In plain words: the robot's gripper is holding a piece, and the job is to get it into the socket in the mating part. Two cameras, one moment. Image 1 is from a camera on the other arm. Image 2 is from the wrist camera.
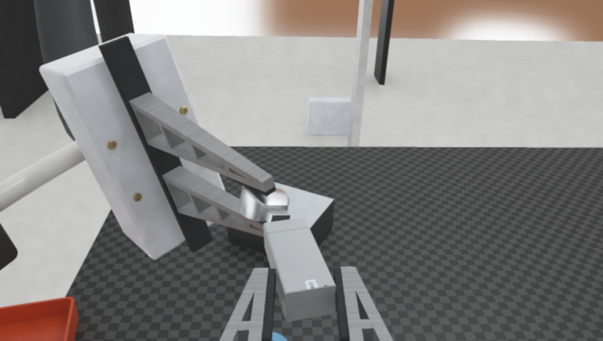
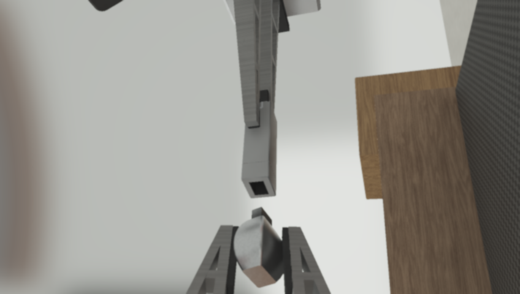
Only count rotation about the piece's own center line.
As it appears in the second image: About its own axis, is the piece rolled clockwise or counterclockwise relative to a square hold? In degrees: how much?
counterclockwise, 30°

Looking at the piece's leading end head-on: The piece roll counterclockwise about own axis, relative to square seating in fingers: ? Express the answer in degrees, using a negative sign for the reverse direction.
-30
